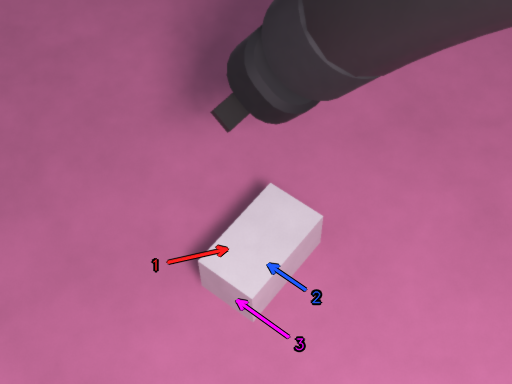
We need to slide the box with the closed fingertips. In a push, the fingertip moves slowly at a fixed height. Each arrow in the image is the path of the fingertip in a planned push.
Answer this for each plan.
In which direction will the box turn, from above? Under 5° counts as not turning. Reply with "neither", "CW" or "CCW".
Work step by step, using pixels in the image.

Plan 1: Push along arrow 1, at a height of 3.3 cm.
Center of mass: (261, 251)
Path: (168, 262) to (226, 249)
The line of the push goes through the center of mass.
The fingertip meets that side 52° from head-on, so it slides along it, and the force ends up right of the center of mass.
That turns it counterclockwise.
Answer: CCW
